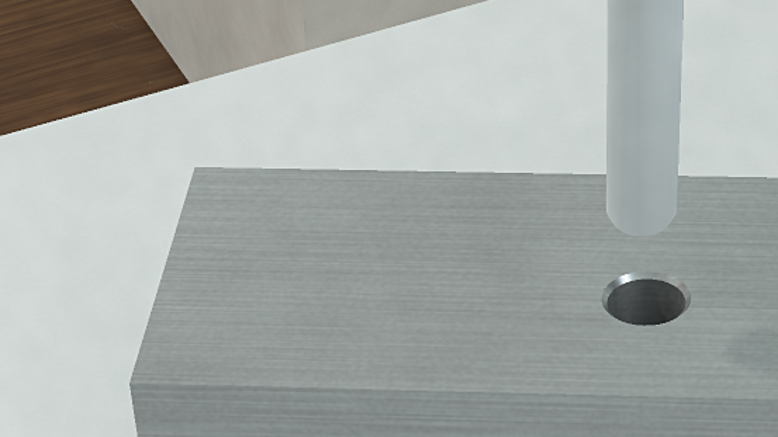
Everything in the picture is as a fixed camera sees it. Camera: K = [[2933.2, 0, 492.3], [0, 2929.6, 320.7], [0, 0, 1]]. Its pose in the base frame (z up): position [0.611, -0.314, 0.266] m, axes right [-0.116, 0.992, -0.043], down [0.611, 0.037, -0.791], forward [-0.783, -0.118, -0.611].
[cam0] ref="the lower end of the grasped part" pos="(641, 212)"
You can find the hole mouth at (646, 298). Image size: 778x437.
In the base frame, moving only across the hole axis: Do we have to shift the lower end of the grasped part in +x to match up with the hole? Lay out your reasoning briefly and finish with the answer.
Move right ≈ 0.4 mm, along [-0.08, 1.00, 0.00]
Move away from the camera ≈ 8.6 mm, along [-1.00, -0.08, 0.00]
x: 0.4 × -0.08 + 8.6 × -1.0 = -8.6 mm
Answer: no

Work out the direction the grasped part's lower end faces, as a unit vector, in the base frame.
[-0.21, -0.04, -0.98]

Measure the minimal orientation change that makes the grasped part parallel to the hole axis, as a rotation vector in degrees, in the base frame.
[2, -12, 0]

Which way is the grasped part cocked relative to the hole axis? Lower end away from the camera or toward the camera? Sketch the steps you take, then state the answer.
If it were straight, the grasped part would be seen about 54° from end-on
It's seen about 42° from end-on
Its top leans 54 - 42 = 12° toward the camera, so its lower end points away from the camera
Answer: away

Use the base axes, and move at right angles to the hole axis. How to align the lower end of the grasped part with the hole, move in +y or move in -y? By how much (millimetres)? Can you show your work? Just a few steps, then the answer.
Move right ≈ 0.4 mm, along [-0.08, 1.00, 0.00]
Move away from the camera ≈ 8.6 mm, along [-1.00, -0.08, 0.00]
y: 0.4 × 1.0 + 8.6 × -0.08 = -0.3 mm
Answer: 0.3 mm -y

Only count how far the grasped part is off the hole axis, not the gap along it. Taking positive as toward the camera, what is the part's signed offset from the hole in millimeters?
+8.6 mm

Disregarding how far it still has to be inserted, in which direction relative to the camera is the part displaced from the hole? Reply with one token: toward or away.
toward

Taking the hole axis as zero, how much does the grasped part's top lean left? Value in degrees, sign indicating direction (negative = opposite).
-1

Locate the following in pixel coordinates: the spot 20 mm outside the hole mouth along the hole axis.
(644, 160)

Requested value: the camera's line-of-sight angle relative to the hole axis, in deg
53

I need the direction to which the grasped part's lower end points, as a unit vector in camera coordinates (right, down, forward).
[0.02, 0.65, 0.76]

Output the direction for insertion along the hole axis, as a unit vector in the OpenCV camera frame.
[0.04, 0.79, 0.61]

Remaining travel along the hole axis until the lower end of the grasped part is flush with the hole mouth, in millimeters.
18.7 mm

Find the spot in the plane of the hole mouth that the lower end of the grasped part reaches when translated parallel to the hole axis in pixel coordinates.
(643, 342)

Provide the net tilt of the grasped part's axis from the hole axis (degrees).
12
